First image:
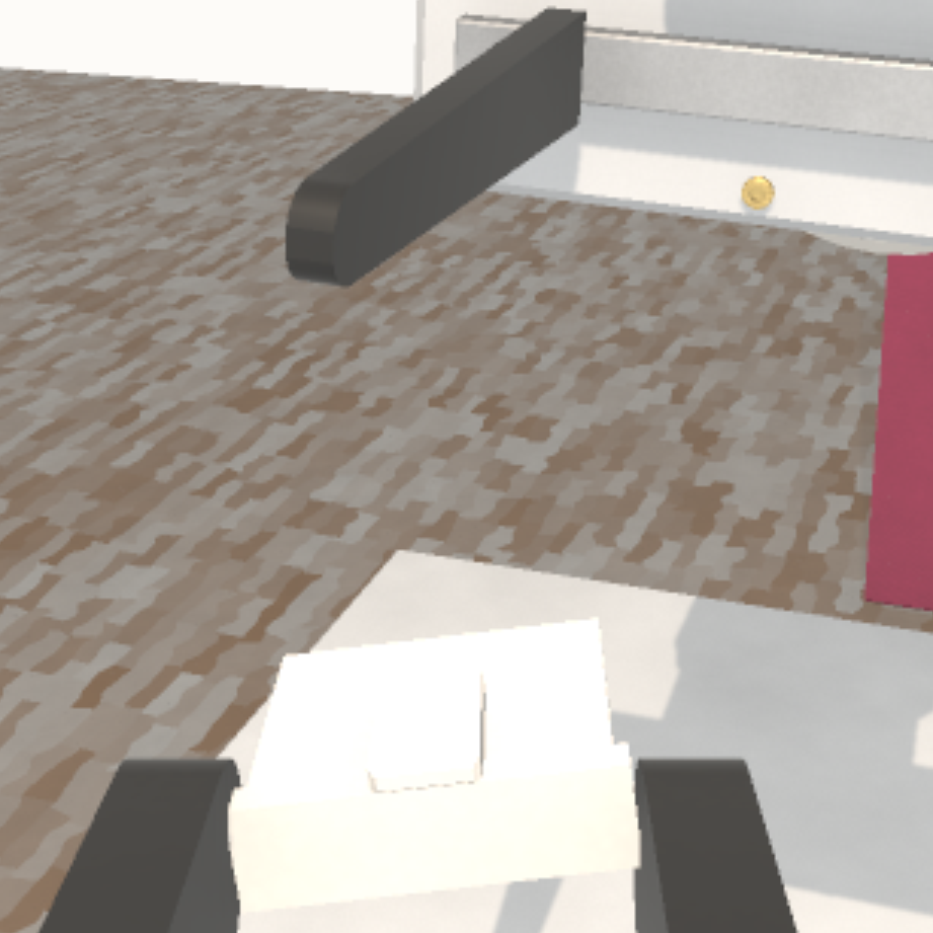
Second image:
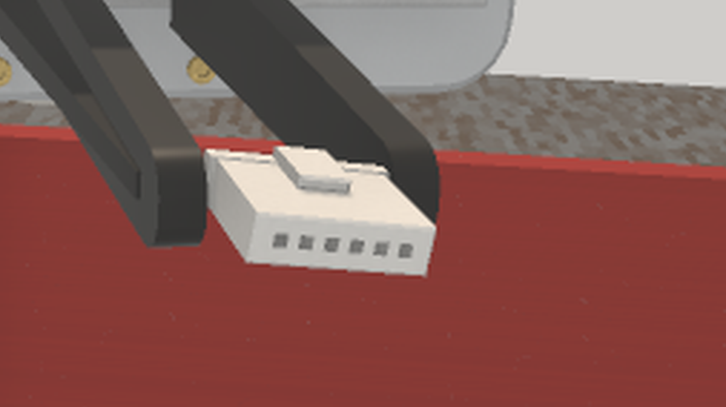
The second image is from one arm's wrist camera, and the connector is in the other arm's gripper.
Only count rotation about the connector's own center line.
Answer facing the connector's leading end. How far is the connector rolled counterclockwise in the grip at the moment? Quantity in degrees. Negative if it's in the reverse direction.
-7

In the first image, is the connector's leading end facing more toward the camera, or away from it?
Away

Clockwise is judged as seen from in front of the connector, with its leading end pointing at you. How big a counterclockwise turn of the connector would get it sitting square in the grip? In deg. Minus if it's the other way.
7
